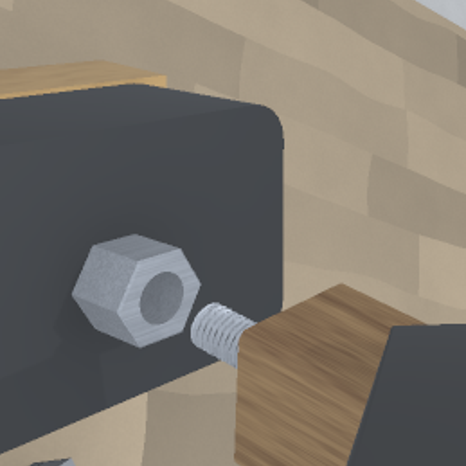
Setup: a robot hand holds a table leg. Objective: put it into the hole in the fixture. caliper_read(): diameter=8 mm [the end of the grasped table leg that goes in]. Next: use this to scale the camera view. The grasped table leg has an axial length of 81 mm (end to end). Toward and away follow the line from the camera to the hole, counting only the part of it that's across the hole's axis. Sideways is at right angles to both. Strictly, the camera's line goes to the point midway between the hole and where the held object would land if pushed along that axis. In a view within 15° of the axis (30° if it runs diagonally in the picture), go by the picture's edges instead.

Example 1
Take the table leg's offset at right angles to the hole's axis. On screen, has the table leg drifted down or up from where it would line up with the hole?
Down
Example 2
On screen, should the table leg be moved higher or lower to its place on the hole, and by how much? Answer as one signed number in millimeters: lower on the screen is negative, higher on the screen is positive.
+1.4 mm
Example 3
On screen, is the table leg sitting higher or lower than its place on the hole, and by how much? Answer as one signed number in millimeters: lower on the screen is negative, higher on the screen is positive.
-1.4 mm
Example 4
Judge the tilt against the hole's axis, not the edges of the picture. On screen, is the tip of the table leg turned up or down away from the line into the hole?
up
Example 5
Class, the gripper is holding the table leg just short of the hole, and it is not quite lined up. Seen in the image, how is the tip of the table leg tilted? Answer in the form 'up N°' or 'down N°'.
up 6°
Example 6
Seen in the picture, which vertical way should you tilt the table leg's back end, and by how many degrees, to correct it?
Up, 6°
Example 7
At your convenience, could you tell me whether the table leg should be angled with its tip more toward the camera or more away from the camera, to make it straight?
Away
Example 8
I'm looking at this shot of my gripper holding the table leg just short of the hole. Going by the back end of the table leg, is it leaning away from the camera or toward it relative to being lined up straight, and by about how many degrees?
Away from the camera, 4°
